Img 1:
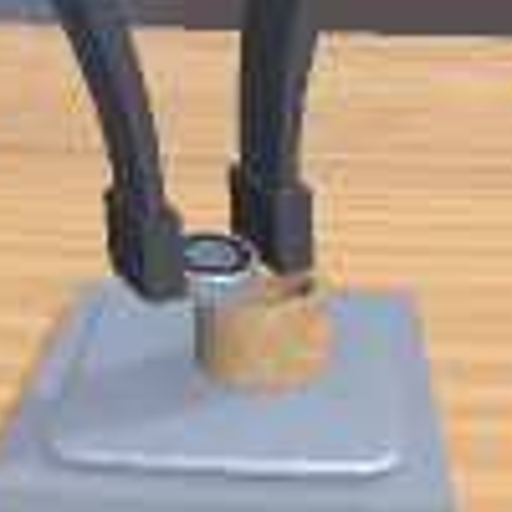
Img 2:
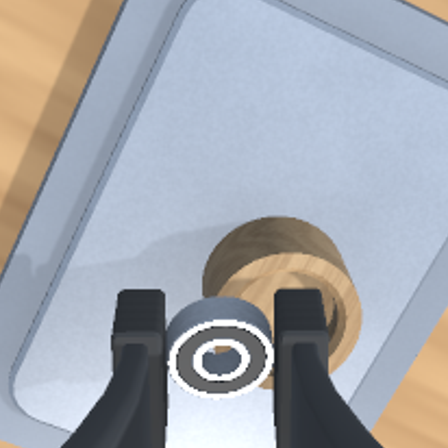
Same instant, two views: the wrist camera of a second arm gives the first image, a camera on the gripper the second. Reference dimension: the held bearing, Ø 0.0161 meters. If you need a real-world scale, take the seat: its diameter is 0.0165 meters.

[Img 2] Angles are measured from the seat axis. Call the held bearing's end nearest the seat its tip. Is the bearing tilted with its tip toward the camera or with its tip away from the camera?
It's tilted 13° with its tip toward the camera.
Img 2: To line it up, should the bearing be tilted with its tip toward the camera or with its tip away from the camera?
Tilt it 13° with its tip away from the camera.
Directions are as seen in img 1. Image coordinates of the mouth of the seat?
(263, 284)
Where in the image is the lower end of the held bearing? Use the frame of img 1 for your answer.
(208, 279)
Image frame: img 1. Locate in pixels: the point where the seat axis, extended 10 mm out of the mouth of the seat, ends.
(265, 229)
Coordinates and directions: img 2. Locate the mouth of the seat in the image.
(286, 323)
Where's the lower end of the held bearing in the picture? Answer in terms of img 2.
(218, 337)
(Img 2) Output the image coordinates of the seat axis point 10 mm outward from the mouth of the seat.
(295, 354)
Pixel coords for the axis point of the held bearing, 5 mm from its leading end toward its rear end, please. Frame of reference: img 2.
(221, 359)
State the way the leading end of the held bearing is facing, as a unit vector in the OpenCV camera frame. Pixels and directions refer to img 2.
[-0.09, -0.65, 0.76]
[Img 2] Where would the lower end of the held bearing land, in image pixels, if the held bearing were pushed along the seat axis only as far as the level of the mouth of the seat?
(216, 330)
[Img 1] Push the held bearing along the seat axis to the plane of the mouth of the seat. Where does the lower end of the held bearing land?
(208, 292)
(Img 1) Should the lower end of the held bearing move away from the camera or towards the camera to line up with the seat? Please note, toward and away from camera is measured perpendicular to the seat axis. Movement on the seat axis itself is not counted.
Away
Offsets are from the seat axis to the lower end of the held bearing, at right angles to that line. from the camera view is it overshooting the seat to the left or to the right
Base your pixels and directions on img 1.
to the left
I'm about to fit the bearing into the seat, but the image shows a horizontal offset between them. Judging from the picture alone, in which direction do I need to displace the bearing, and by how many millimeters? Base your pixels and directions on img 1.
Right, 9.5 mm.
